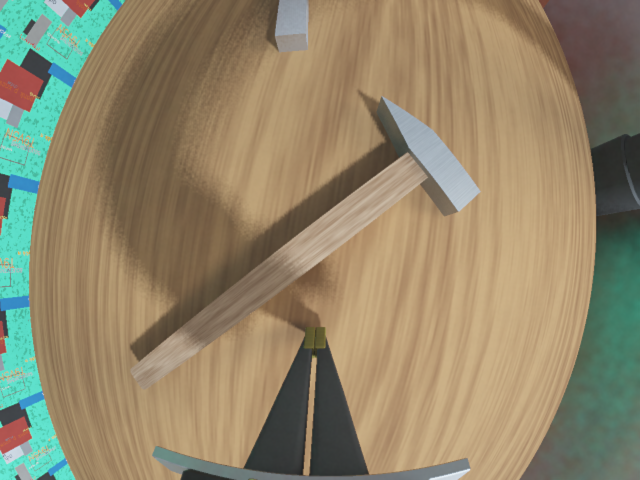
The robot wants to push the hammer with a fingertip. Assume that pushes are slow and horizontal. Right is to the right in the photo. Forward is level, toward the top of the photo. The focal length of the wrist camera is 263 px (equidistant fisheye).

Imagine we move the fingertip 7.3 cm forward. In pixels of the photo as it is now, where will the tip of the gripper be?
(316, 211)

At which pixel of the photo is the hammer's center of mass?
(403, 181)

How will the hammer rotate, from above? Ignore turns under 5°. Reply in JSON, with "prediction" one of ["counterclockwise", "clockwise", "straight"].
{"prediction": "clockwise"}
